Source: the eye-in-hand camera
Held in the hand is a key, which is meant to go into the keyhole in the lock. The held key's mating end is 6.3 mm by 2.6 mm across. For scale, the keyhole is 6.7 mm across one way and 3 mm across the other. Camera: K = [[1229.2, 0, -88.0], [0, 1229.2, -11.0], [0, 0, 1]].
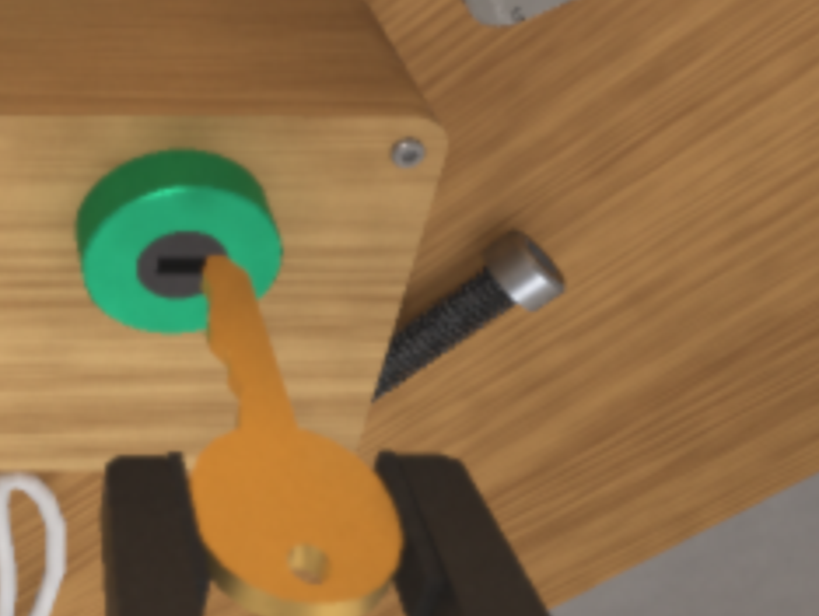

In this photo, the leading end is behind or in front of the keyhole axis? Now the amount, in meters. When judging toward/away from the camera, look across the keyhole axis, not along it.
In front, 0.0091 m
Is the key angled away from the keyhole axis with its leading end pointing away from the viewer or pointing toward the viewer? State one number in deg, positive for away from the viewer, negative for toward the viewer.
0
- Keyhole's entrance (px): [182, 265]
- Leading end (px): [214, 263]
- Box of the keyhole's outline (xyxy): [155, 257, 209, 273]
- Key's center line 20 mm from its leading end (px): [253, 395]
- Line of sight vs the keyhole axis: 46°
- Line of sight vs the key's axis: 46°
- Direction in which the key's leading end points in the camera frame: [0.00, -0.52, 0.85]
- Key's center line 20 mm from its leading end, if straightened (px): [254, 396]
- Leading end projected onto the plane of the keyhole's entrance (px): [198, 209]
